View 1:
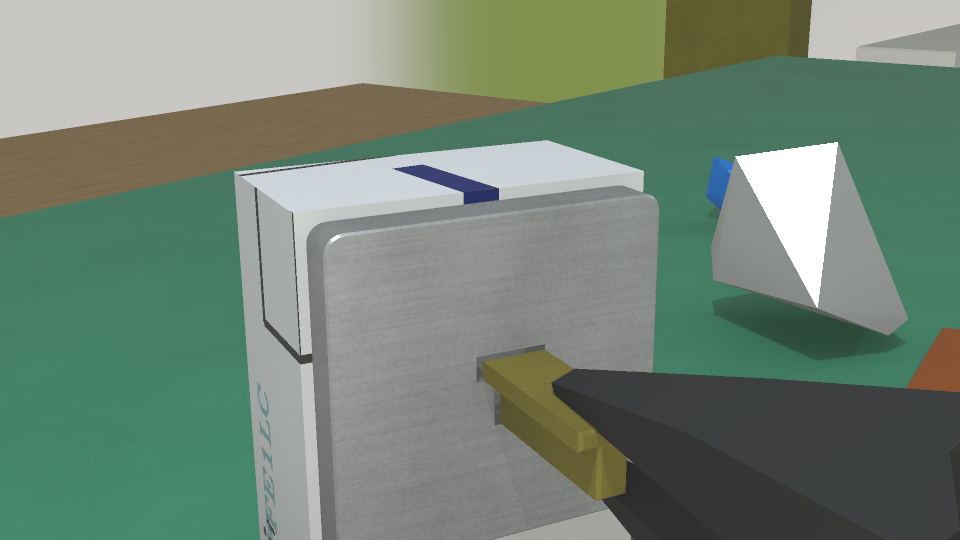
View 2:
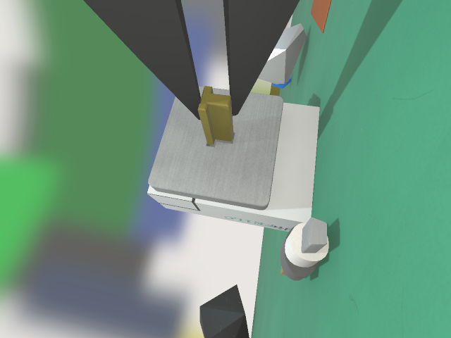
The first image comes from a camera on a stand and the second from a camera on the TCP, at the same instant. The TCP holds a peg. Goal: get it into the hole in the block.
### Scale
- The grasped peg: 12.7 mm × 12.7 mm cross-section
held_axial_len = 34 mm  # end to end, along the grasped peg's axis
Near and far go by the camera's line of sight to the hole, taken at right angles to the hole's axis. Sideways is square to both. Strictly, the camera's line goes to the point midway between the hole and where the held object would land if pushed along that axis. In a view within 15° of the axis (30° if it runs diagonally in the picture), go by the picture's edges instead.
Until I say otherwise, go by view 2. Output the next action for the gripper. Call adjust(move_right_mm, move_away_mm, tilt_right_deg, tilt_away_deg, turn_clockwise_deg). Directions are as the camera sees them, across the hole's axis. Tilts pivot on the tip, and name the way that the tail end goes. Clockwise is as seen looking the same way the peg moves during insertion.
adjust(0.0, -0.1, 0, 0, 0)
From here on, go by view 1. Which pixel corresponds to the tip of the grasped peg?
(512, 386)
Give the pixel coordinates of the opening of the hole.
(511, 386)
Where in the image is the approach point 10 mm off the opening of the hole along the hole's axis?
(538, 406)
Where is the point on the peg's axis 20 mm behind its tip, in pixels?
(568, 428)
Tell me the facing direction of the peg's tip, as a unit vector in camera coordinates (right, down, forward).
[-0.44, -0.26, 0.86]
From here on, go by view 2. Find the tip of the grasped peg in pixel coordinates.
(221, 136)
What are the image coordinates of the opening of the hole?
(221, 136)
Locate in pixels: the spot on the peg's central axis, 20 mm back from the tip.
(218, 116)
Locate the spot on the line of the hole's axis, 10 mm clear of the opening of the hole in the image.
(219, 127)
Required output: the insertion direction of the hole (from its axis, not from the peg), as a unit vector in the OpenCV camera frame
[0.07, 0.38, 0.92]
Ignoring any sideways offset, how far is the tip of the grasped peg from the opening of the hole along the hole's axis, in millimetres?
0 mm
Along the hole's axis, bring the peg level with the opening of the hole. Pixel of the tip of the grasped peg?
(221, 136)
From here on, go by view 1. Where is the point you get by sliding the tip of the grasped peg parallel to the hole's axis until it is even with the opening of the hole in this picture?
(511, 386)
